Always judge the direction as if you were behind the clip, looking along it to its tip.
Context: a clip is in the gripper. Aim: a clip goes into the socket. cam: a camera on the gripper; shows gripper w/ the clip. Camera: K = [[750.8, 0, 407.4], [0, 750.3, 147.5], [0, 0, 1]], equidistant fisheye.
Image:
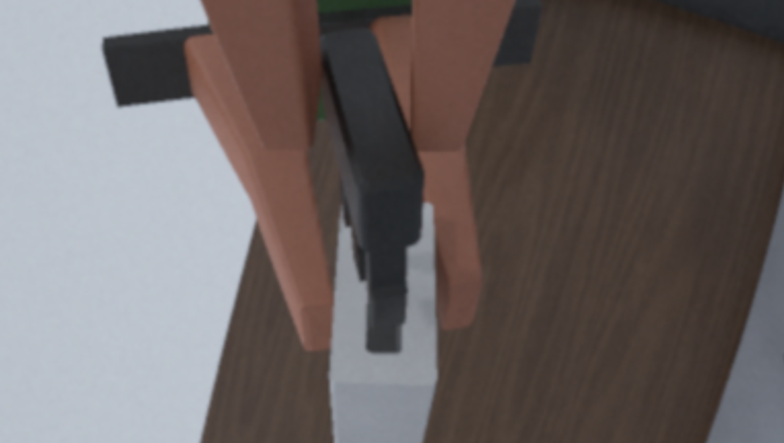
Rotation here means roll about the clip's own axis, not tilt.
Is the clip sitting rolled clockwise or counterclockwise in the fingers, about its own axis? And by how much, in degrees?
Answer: 15° counterclockwise
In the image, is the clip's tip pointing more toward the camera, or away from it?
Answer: away
